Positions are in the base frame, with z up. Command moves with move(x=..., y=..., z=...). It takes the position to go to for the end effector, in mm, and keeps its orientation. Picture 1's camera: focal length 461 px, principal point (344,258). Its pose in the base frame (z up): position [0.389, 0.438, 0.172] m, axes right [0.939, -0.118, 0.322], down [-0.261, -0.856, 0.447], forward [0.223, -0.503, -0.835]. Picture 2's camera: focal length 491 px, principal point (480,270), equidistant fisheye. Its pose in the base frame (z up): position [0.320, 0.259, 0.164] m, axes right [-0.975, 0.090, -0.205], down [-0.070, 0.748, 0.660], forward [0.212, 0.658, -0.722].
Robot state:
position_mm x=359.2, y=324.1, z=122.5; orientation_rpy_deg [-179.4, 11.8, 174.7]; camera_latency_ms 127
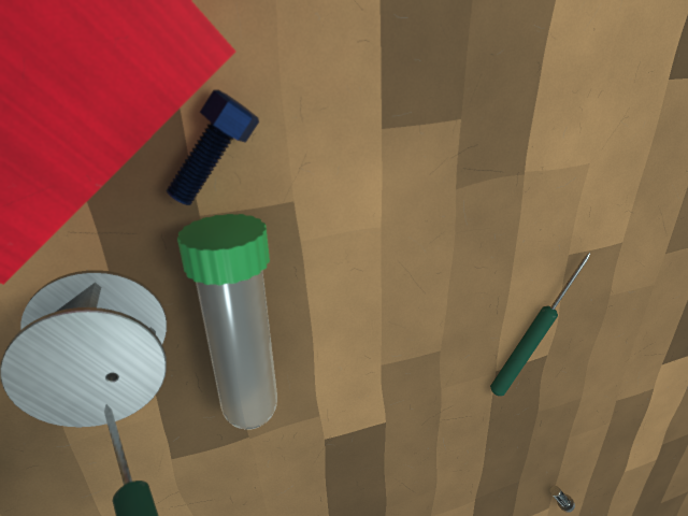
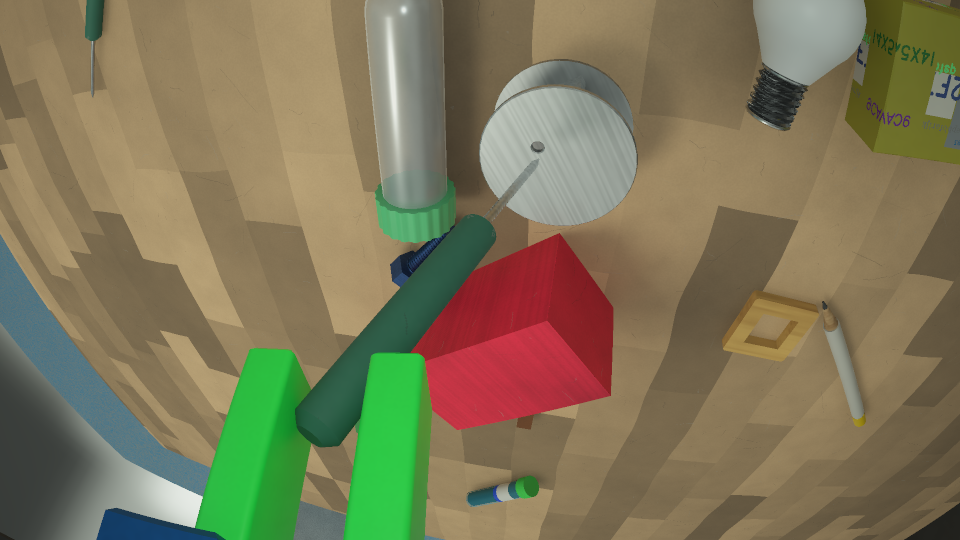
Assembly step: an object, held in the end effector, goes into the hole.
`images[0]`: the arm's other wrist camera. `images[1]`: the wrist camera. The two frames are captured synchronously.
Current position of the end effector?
x=359.2, y=324.1, z=122.5
